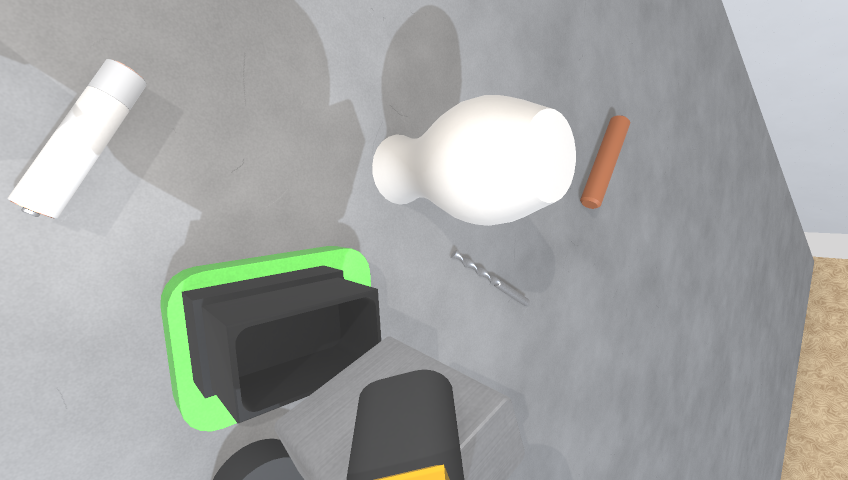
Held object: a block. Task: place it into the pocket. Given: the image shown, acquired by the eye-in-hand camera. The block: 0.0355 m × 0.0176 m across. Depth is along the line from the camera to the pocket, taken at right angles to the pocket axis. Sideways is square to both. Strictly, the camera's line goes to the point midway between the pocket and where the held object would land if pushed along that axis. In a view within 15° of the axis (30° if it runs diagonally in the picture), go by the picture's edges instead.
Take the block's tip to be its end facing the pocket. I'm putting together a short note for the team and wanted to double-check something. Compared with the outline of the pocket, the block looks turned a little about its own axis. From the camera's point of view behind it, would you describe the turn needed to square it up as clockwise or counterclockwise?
Clockwise
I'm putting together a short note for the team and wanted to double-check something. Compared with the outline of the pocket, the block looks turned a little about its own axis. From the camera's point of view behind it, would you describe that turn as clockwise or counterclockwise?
Counterclockwise
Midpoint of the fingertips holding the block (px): (426, 446)
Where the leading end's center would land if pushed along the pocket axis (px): (330, 388)
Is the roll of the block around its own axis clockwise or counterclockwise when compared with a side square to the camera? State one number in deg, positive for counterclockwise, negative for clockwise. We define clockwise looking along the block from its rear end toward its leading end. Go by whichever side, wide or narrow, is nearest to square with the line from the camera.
-19
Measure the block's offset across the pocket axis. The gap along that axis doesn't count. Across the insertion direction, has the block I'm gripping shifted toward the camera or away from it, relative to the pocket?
It has shifted away from the camera.
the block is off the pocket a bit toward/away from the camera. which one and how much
away, 11 mm
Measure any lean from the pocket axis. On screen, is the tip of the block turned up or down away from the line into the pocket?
up
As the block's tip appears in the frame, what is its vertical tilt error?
Tip tilted up
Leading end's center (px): (348, 400)
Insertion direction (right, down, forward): [-0.64, -0.07, 0.77]
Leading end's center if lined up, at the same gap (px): (332, 360)
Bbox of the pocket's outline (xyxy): [233, 294, 379, 416]
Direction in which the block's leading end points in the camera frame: [-0.64, -0.12, 0.76]
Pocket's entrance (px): (315, 349)
